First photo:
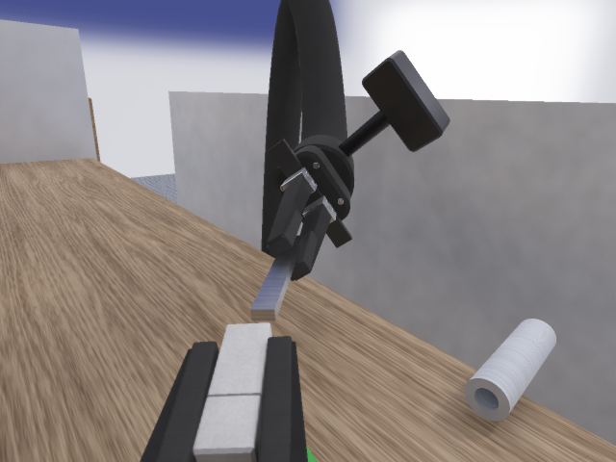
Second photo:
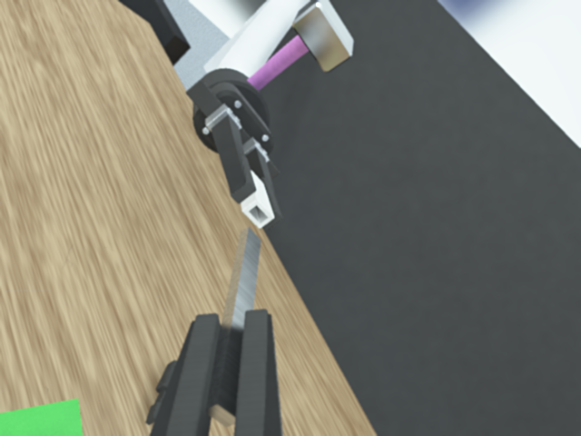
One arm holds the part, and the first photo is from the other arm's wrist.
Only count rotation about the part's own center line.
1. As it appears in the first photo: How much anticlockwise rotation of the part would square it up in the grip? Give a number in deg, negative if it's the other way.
31
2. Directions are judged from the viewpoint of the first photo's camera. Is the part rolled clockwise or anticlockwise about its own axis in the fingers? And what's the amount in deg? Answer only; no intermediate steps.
31 degrees clockwise
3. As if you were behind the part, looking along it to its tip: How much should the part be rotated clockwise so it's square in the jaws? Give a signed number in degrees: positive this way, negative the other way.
31
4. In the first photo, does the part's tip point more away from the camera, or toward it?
Toward
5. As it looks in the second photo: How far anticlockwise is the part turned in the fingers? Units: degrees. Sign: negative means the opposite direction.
31
